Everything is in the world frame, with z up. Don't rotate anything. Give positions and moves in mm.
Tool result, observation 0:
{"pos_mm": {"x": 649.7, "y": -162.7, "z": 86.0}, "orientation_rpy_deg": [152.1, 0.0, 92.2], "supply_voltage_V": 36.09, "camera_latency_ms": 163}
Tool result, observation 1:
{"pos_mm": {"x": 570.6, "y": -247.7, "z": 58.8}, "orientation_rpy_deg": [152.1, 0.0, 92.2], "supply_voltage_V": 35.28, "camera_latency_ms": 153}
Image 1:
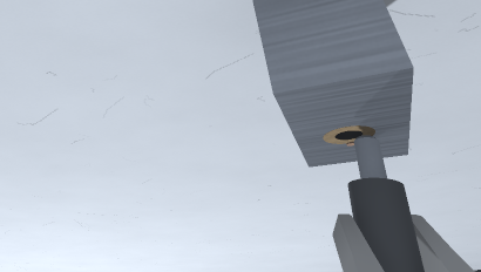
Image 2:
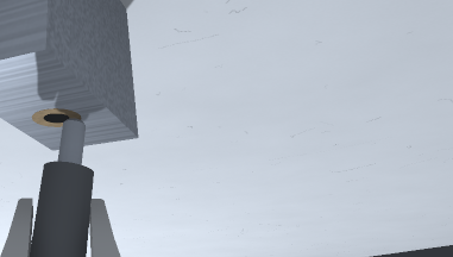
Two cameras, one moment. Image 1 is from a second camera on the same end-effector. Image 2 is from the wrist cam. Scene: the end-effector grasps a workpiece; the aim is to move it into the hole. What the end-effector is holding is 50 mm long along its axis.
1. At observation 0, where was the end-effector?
{"x": 649.7, "y": -162.7, "z": 86.0}

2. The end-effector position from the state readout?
{"x": 570.6, "y": -247.7, "z": 58.8}

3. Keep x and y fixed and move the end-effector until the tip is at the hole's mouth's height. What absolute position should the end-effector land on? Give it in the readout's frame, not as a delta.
{"x": 570.6, "y": -247.7, "z": 58.4}
